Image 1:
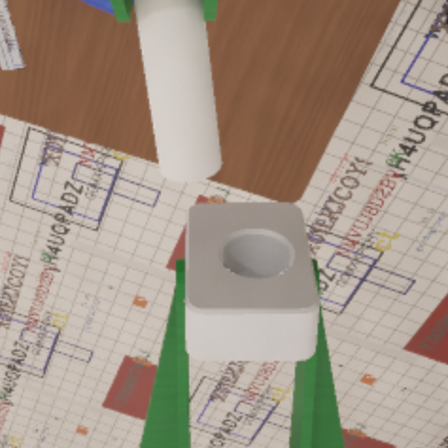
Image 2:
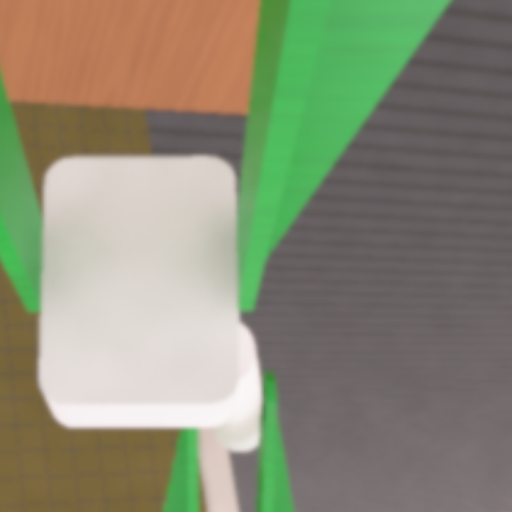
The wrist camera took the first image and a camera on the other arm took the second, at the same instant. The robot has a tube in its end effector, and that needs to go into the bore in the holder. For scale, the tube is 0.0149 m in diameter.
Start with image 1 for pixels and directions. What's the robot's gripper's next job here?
Swing the tube's rear end 6° right and 4° toward the camera, pivoting on its tip. Shift the tube 16 mm right. Then push it straight in.
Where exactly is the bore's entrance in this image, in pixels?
(256, 252)
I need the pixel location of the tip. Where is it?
(190, 166)
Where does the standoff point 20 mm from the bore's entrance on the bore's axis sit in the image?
(258, 187)
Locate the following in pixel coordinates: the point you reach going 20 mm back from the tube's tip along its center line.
(180, 90)
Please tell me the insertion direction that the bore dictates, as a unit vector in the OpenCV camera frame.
[0.02, 0.87, 0.49]
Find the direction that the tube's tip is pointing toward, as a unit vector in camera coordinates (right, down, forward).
[0.12, 0.89, 0.43]
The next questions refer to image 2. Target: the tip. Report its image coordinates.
(218, 351)
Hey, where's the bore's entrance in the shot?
(131, 313)
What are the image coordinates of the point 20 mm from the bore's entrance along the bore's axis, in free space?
(136, 347)
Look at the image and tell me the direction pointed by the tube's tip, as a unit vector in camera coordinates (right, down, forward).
[-0.11, -0.18, -0.98]
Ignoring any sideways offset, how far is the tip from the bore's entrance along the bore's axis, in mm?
26 mm
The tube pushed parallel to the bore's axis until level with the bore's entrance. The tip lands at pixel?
(223, 308)
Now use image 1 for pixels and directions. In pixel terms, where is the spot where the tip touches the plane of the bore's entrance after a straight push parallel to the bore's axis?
(192, 250)
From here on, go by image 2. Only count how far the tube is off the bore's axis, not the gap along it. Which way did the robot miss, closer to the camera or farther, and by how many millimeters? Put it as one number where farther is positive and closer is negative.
+1 mm
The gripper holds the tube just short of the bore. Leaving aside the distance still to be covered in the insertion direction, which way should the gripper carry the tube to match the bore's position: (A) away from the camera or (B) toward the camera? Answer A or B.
B
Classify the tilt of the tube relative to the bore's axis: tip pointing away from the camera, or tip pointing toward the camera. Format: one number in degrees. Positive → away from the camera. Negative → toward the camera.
-4
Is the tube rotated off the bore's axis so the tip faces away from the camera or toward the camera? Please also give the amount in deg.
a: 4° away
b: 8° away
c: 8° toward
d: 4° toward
d
